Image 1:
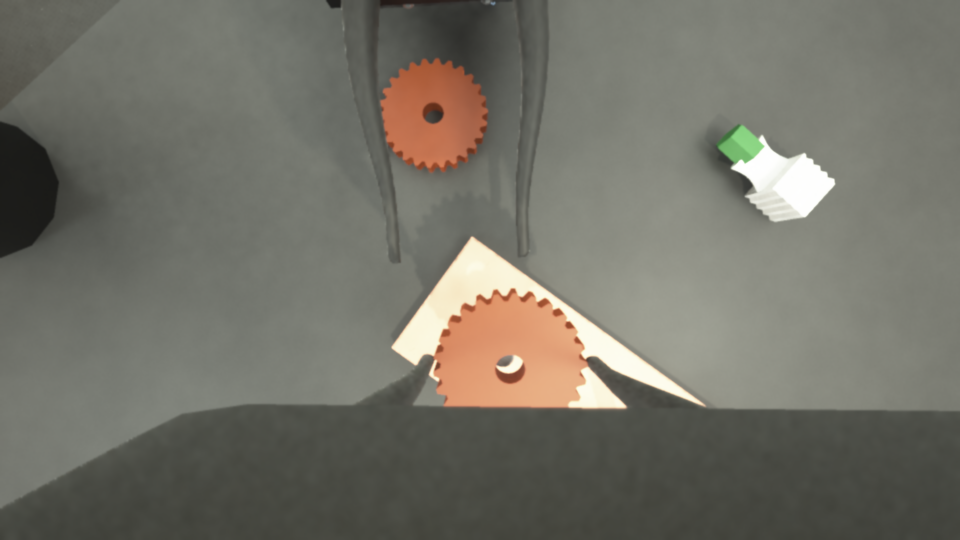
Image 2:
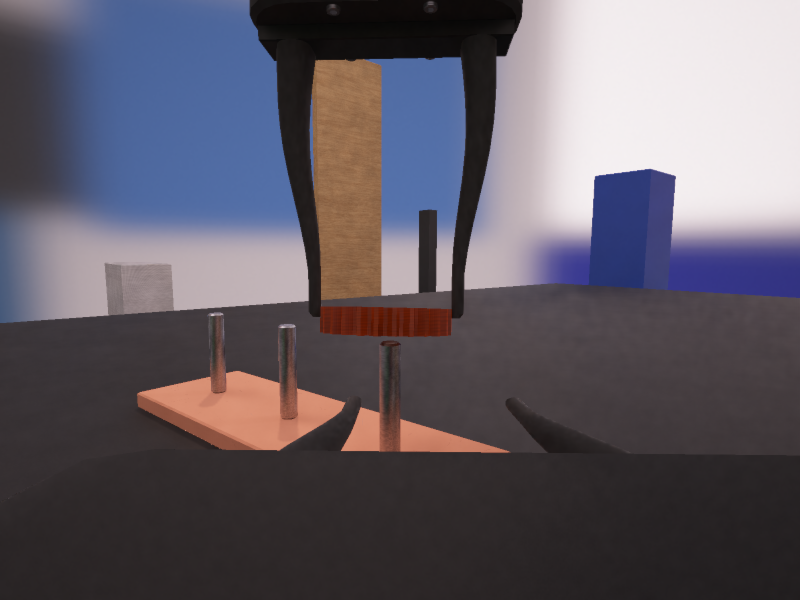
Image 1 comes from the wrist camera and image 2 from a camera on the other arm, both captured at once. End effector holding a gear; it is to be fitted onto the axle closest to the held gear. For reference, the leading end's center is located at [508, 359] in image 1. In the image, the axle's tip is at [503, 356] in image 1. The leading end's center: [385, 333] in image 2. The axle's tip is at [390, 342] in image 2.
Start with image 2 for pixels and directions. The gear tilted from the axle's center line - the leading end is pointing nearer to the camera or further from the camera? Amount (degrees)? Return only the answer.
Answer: nearer, 8°

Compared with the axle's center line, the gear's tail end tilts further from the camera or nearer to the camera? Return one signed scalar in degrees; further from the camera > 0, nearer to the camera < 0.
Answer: 8

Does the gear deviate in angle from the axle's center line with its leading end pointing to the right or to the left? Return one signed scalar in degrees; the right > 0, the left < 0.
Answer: -1
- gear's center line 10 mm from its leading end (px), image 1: [510, 369]
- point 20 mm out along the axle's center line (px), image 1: [506, 368]
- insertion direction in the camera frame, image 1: [0.00, 0.00, 1.00]
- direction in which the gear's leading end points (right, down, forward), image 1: [0.01, -0.14, 0.99]
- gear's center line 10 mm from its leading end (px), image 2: [386, 308]
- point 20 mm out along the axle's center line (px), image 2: [390, 293]
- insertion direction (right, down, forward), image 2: [0.00, 0.99, 0.12]
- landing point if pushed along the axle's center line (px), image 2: [385, 342]
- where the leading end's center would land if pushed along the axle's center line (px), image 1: [507, 357]

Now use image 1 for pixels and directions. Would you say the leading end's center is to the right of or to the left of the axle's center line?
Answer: right

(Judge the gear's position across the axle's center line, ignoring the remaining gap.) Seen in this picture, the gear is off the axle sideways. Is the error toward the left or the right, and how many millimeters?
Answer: Toward the right, 2 mm
